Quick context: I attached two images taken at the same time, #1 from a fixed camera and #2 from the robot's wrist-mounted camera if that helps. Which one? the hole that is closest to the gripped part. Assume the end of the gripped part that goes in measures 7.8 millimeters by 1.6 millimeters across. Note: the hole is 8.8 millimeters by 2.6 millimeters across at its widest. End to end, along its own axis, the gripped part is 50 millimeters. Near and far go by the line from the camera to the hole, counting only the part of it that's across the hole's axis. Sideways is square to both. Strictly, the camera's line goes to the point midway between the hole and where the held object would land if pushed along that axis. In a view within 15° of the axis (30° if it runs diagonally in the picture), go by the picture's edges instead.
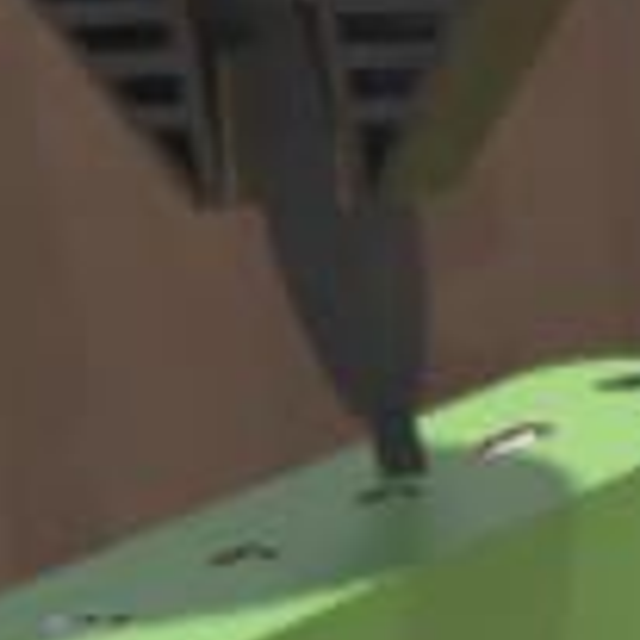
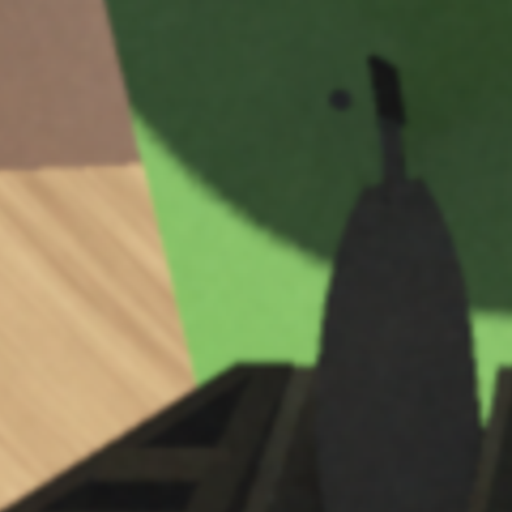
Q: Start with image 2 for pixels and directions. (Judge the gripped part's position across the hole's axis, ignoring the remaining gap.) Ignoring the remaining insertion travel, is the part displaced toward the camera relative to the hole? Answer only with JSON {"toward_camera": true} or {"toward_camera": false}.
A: {"toward_camera": false}
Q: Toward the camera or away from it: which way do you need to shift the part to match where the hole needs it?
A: Toward
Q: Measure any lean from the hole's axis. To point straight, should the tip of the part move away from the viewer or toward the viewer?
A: away
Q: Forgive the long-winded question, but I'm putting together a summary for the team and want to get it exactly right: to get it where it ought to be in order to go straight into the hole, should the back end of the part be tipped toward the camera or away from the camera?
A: Toward
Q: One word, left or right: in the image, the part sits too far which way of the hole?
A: right
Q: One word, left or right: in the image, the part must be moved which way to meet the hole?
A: left
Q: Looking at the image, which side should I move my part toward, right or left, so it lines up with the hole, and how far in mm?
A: Left, 2.0 mm
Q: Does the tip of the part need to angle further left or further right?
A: Further right
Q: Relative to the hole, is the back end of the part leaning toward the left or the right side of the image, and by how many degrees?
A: Toward the right side, 15 degrees
